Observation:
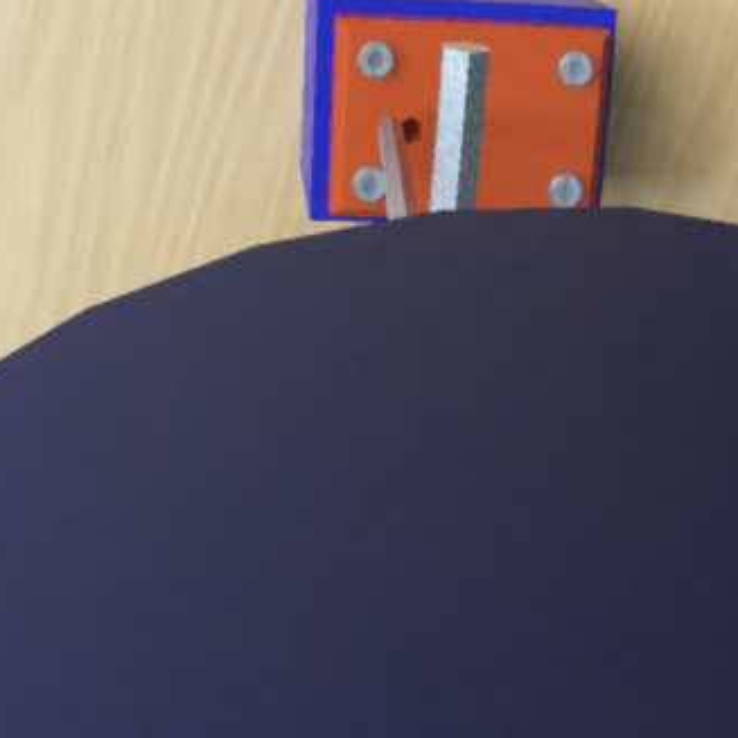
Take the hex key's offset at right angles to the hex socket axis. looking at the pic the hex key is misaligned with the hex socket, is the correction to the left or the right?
to the right
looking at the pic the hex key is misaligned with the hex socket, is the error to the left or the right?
to the left
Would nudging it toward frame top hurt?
Yes
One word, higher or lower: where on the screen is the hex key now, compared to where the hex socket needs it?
higher
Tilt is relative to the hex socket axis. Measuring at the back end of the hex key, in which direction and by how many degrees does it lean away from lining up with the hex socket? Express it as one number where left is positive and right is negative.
+3.8°
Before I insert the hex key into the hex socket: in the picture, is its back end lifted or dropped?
Dropped
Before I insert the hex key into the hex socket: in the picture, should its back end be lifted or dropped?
Lifted
